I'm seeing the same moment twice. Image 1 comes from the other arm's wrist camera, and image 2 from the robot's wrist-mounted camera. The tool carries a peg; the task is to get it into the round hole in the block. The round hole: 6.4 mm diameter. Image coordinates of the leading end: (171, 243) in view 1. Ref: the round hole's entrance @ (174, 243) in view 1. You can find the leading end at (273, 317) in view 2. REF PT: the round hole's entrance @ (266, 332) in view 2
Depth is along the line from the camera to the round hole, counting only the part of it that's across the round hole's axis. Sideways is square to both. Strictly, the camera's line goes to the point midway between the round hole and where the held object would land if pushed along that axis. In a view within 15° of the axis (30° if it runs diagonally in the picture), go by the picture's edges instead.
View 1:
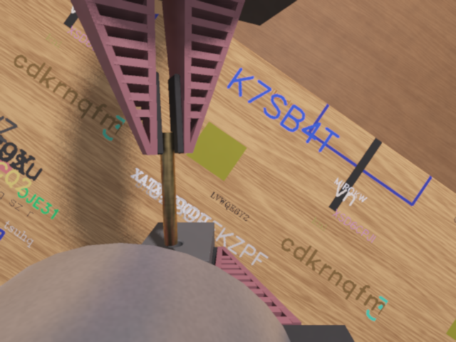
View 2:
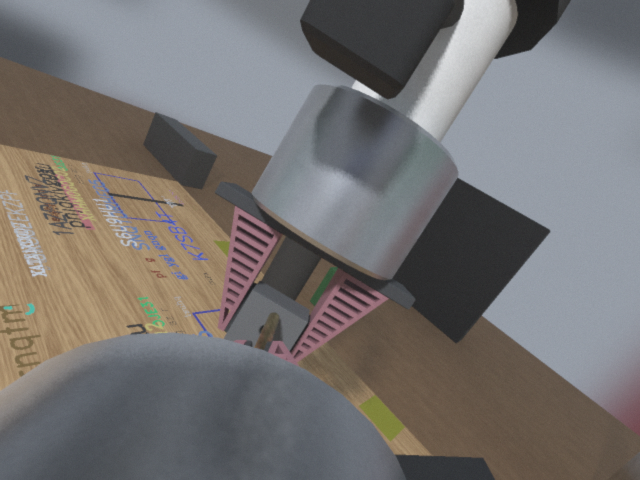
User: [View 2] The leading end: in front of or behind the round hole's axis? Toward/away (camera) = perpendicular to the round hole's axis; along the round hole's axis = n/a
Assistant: in front
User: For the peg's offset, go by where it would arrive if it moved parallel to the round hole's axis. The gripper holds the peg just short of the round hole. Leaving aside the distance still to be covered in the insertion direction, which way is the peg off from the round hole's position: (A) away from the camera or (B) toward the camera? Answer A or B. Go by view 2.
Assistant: B
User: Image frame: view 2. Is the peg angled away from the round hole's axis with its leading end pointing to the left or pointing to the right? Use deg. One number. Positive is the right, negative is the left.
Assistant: 0
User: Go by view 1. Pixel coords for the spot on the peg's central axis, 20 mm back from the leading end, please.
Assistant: (168, 189)
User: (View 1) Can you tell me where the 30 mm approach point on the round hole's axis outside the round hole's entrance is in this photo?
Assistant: (172, 169)
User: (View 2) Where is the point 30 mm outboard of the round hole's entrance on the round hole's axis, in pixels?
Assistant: (251, 366)
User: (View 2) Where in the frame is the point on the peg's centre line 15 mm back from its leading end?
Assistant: (268, 331)
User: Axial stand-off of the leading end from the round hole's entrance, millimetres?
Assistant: 4.6 mm
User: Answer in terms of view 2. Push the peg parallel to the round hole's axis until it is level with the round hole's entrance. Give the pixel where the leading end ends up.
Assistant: (275, 314)
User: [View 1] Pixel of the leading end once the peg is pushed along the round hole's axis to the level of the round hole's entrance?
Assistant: (171, 254)
